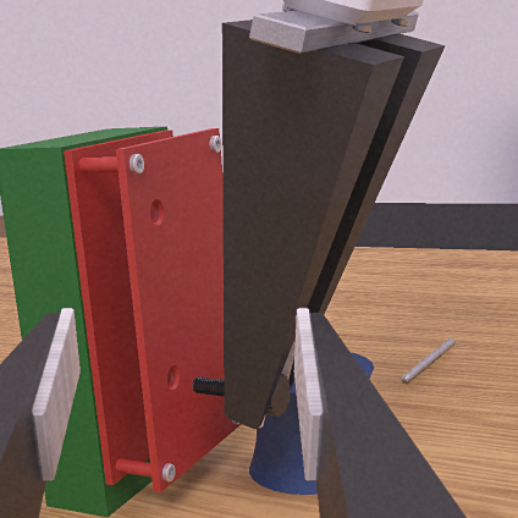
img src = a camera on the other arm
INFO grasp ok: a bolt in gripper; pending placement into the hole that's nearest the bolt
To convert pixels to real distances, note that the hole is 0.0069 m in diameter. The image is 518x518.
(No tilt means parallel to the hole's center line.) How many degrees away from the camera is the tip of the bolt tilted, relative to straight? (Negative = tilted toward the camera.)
3°
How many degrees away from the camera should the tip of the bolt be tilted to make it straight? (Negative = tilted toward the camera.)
-3°
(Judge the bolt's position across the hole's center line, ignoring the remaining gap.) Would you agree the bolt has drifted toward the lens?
Yes
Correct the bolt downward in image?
No
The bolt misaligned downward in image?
Yes
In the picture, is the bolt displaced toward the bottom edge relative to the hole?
Yes
